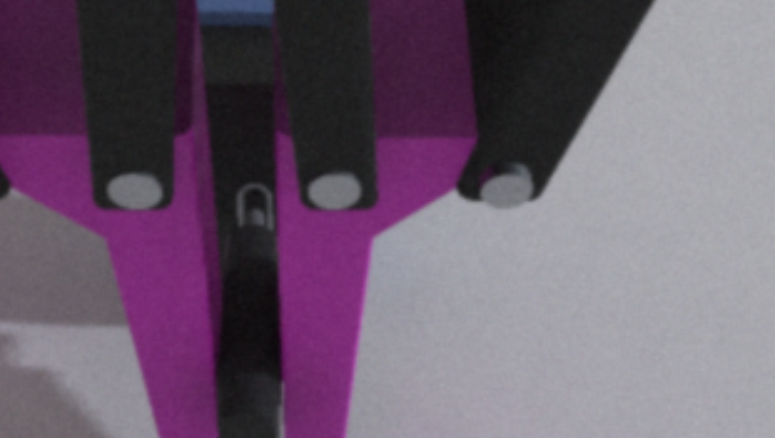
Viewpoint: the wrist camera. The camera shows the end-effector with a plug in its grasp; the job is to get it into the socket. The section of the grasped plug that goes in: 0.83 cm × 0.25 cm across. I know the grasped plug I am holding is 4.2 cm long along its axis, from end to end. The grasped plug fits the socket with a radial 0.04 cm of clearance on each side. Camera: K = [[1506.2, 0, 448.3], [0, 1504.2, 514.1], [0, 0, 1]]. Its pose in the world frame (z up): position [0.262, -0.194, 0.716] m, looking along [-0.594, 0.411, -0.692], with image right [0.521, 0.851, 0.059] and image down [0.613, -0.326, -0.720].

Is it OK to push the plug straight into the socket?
Yes. It's lined up and straight, so push it straight in.
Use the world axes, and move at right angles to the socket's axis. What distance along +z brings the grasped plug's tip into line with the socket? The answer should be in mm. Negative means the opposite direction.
0.2
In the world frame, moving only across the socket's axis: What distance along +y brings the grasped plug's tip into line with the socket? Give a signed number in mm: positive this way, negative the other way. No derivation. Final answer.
0.0
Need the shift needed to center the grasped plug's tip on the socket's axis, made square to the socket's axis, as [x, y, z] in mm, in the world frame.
[0.0, 0.0, 0.2]
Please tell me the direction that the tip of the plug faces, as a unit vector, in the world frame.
[-0.89, 0.46, 0.00]
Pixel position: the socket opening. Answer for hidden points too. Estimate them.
(255,218)
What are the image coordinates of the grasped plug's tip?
(255,236)
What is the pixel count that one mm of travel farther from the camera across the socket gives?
6.7
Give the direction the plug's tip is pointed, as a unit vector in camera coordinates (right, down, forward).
[-0.07, -0.69, 0.72]
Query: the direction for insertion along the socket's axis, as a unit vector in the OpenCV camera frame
[-0.08, -0.69, 0.72]
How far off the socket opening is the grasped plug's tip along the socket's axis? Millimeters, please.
3.9 mm
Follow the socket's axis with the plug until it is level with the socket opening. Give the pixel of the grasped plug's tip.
(255,219)
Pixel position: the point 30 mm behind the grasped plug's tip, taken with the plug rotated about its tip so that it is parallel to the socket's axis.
(250,386)
